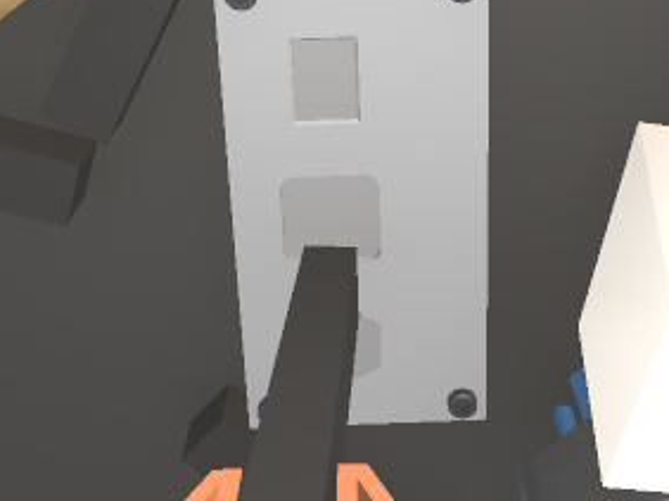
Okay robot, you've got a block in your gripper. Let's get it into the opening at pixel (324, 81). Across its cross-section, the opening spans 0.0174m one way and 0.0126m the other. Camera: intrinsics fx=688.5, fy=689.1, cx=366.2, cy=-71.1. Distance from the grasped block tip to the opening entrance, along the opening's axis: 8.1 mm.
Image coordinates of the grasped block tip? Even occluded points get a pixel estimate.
(331, 281)
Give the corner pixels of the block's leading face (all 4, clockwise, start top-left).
(304, 245), (356, 246), (359, 316), (307, 315)
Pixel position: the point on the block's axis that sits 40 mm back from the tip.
(300, 461)
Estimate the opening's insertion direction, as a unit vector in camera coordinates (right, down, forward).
[-0.01, -0.22, 0.98]
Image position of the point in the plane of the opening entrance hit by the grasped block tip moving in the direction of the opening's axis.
(333, 254)
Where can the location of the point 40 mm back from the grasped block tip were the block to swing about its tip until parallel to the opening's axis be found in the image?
(321, 480)
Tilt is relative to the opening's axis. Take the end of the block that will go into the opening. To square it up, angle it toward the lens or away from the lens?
Toward the lens
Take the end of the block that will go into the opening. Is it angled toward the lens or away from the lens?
Away from the lens
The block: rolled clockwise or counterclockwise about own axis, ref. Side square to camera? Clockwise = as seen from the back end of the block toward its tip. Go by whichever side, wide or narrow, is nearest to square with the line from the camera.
counterclockwise
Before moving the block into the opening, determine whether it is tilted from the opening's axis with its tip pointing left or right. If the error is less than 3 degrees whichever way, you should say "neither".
right
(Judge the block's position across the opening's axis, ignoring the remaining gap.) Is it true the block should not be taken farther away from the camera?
Yes
